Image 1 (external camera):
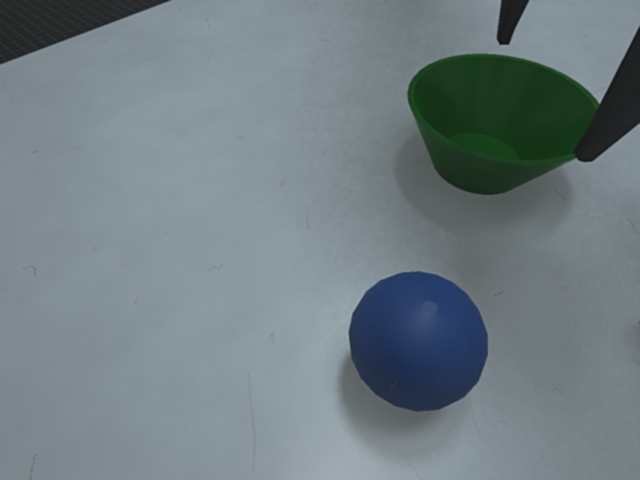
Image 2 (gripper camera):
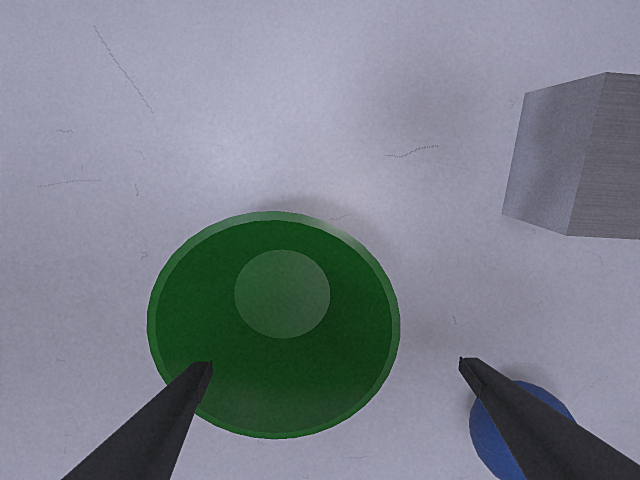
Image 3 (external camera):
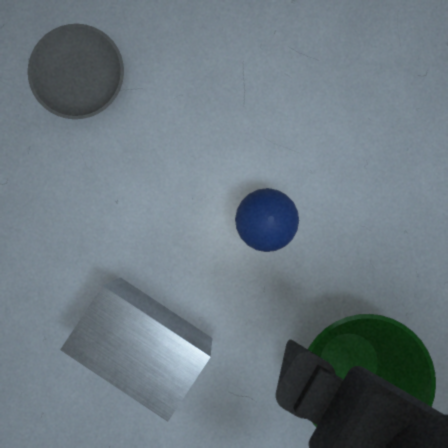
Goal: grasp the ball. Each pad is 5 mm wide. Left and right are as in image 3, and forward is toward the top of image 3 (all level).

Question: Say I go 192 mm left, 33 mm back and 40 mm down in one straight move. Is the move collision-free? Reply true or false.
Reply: false
